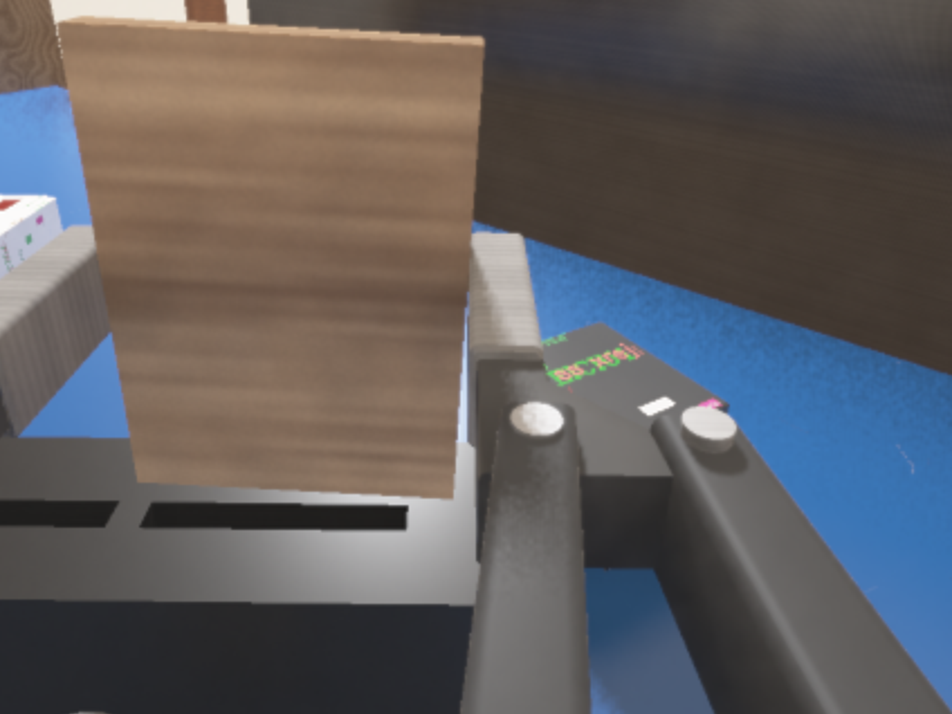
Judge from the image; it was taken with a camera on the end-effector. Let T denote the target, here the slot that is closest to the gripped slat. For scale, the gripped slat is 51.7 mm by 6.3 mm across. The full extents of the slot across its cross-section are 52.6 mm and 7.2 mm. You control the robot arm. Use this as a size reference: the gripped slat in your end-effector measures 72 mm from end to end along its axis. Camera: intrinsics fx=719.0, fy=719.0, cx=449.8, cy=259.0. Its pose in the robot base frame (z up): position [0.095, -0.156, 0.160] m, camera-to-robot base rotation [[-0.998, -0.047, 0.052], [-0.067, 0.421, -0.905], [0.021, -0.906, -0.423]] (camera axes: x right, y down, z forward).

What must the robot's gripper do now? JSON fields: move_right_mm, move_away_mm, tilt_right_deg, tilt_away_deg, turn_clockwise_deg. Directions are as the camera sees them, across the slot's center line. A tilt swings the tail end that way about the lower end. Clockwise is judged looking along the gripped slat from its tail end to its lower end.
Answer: {"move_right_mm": -4.7, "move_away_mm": 17.2, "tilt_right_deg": -2, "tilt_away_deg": 1, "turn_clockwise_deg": -2}

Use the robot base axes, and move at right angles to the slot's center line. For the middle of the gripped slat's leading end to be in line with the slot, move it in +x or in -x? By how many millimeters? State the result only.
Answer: +x, 10.1 mm

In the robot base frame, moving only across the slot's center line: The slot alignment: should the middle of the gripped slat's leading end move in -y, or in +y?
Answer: -y

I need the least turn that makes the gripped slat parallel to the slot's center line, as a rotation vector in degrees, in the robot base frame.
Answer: [0, 2, 0]

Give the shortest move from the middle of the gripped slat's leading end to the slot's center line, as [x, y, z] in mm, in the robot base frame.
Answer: [10.1, -14.7, 0.0]

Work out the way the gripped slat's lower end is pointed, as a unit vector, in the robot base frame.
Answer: [0.03, 0.00, -1.00]

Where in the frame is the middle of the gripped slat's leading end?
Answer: [299, 478]

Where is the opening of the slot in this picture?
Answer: [276, 516]

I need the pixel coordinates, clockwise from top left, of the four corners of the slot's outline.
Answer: [151, 501], [408, 504], [406, 531], [138, 528]

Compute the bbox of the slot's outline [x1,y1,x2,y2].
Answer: [138, 501, 408, 531]

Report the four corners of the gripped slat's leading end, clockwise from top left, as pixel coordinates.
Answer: [153, 457], [454, 473], [453, 500], [137, 483]

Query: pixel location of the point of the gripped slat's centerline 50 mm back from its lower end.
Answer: [285, 198]

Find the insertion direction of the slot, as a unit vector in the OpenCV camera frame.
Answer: [-0.02, 0.91, 0.42]

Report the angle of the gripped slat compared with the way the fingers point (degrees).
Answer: 90 degrees

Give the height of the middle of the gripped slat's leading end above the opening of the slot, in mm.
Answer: 23.8 mm

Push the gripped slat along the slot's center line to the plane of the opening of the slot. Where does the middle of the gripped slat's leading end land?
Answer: [308, 580]
